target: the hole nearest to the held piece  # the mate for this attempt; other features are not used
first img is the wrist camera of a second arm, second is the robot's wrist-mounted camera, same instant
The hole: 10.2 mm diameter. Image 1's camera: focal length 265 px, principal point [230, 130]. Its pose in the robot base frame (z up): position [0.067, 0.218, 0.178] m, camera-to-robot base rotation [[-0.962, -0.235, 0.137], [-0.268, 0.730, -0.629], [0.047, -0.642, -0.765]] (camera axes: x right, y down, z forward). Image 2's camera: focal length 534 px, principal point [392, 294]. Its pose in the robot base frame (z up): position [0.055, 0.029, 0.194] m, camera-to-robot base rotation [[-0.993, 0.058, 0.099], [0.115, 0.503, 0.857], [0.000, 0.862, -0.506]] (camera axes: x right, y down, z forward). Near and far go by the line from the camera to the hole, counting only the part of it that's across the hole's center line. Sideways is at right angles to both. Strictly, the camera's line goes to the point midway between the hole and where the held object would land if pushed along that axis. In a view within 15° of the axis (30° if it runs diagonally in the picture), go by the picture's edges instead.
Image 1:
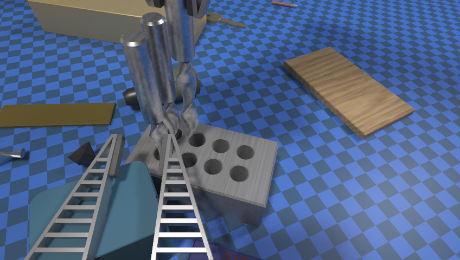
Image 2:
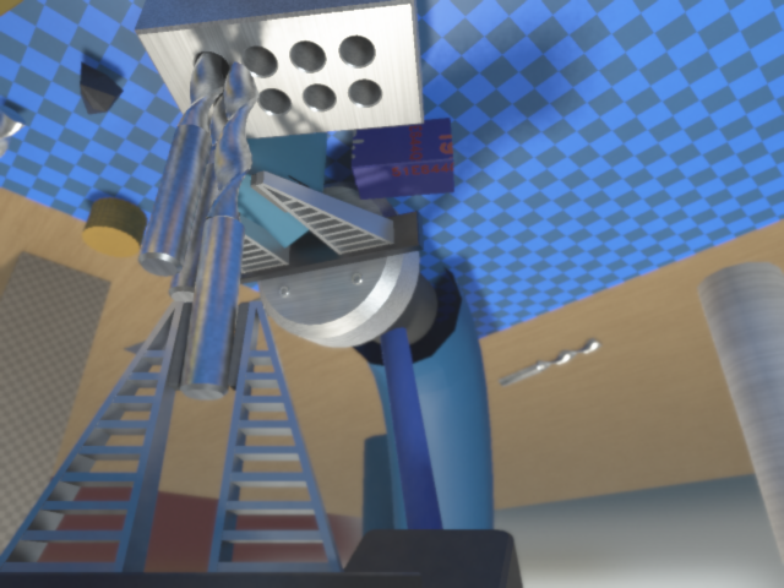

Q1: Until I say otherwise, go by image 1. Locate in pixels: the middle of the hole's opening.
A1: [196, 139]
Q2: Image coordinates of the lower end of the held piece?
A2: [190, 130]
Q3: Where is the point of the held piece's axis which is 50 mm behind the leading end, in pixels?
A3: [184, 62]
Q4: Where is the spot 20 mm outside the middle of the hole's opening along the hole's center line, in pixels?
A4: [195, 116]
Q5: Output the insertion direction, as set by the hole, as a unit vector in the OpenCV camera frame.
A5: [-0.05, 0.64, 0.77]
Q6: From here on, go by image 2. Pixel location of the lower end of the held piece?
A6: [244, 75]
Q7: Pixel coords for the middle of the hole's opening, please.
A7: [259, 62]
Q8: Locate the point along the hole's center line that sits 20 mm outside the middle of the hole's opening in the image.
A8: [250, 107]
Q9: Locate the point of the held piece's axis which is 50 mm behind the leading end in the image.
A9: [226, 213]
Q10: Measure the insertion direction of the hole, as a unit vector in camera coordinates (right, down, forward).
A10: [0.00, -0.86, 0.51]
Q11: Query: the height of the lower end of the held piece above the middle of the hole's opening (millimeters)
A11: 6.0 mm
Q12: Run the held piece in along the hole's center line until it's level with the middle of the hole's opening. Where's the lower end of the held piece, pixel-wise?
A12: [246, 61]
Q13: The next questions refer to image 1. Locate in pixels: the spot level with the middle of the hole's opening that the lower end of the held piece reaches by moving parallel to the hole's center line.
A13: [191, 137]
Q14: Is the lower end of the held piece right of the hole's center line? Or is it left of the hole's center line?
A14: left
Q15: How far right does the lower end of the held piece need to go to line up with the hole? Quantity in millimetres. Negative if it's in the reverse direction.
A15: +3.2
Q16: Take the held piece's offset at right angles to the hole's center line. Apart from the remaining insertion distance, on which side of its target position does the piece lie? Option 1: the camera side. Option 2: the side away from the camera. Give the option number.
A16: 2
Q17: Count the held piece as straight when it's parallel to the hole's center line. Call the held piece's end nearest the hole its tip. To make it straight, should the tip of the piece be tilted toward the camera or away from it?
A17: The tip should be tilted 4° toward the camera.
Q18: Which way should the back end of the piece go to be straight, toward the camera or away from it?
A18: Away from the camera, by 4°.
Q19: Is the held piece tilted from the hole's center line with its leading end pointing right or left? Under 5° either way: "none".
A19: none
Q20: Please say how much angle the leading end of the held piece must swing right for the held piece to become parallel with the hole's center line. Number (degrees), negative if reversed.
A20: 0
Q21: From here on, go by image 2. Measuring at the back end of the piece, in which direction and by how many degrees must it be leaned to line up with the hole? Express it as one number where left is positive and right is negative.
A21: +3°
